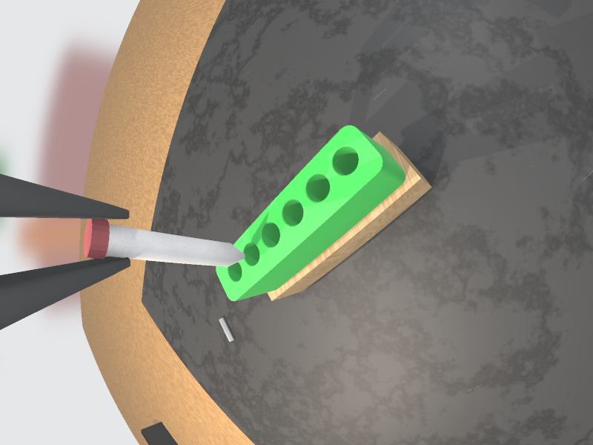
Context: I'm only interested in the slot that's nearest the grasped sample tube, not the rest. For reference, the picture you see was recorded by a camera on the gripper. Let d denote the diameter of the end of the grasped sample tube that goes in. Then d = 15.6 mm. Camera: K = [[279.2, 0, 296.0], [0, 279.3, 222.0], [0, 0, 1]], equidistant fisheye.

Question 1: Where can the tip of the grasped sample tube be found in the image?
(243, 256)
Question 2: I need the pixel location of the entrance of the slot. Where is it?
(250, 254)
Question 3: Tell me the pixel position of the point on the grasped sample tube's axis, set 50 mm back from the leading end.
(180, 249)
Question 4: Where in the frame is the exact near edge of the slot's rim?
(258, 253)
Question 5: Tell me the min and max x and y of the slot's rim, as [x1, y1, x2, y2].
[242, 242, 259, 265]
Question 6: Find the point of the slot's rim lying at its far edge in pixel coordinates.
(243, 255)
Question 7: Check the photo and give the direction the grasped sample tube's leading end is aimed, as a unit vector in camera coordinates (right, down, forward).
[0.58, 0.16, 0.80]
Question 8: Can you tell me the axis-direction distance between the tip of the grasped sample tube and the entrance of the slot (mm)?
7.2 mm
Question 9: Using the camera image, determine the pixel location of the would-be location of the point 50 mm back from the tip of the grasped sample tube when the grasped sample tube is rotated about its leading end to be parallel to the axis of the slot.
(180, 263)
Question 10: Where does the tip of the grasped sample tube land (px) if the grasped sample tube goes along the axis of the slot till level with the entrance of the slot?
(250, 255)
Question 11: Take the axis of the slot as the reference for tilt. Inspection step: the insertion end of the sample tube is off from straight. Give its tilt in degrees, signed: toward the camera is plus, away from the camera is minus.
-2°
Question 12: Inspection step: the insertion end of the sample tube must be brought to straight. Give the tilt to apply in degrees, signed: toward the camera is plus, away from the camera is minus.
2°
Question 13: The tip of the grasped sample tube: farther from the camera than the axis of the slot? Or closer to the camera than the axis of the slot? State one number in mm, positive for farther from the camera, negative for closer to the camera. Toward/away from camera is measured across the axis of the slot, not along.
0.3
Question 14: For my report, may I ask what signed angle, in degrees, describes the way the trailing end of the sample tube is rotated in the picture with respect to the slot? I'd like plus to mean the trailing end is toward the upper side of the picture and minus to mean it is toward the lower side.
+9°
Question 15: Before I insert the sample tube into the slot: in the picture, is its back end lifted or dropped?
Lifted
